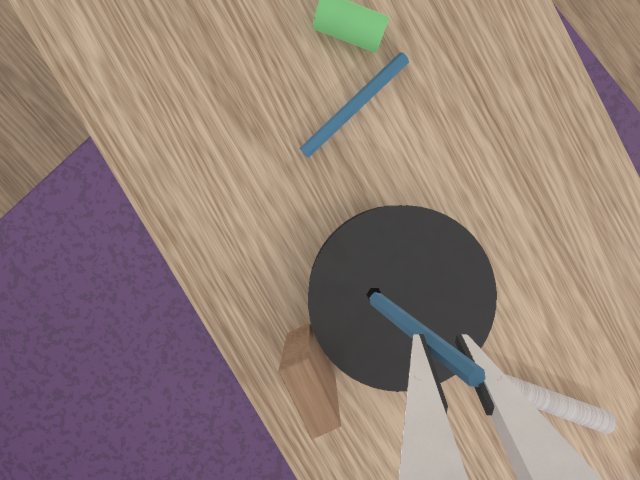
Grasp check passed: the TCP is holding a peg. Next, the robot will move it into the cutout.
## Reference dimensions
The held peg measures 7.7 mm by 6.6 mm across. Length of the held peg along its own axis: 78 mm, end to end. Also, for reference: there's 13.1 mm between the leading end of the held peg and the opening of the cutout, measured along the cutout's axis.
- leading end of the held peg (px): (375,298)
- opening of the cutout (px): (374,295)
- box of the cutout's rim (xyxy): [366, 287, 382, 302]
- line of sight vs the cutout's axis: 14°
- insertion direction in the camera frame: [-0.01, -0.08, 1.00]
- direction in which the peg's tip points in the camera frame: [-0.32, -0.22, 0.92]
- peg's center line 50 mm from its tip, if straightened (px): (393,327)
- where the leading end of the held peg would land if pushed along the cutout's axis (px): (372,293)
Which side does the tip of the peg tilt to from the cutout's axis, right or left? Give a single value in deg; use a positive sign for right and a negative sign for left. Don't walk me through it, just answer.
-18
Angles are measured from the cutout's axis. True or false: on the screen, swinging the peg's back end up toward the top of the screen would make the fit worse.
False
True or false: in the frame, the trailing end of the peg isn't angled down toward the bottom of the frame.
False
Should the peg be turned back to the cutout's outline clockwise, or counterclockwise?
counterclockwise
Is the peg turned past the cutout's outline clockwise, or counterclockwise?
clockwise
